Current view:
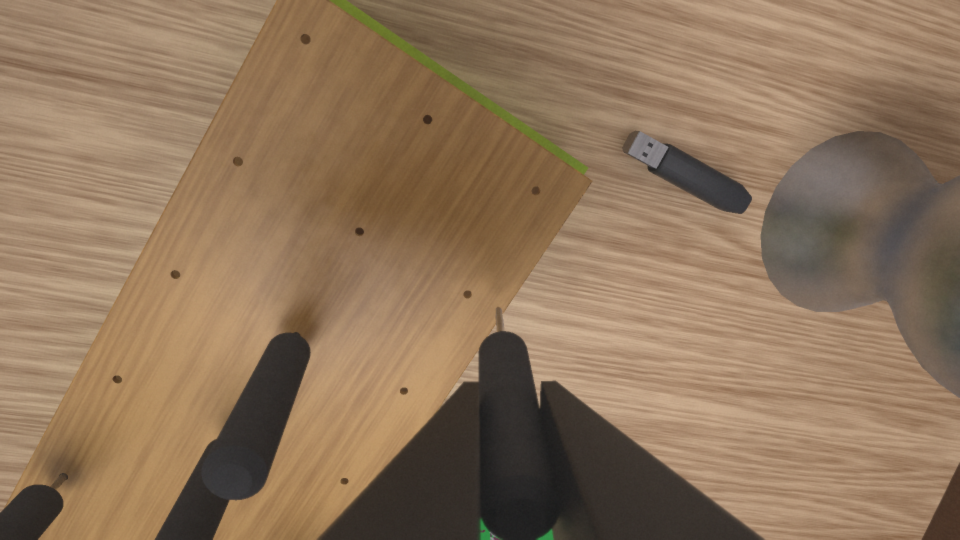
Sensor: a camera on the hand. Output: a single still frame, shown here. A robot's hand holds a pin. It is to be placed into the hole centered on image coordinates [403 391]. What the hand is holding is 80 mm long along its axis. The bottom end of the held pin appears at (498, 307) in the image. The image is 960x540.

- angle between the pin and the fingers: 0°
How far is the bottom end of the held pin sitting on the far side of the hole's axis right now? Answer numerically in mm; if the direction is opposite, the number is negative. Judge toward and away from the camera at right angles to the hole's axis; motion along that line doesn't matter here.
-21.3
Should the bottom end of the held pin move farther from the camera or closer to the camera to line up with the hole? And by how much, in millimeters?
21.3 mm farther
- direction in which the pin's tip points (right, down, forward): [-0.01, -0.27, 0.96]
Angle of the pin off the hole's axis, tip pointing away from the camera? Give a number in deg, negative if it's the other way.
1
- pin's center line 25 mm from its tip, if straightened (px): (516, 346)
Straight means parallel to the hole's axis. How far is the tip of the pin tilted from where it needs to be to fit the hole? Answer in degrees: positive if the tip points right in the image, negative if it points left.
+7°
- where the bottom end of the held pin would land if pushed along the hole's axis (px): (494, 299)
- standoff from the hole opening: 6.4 mm
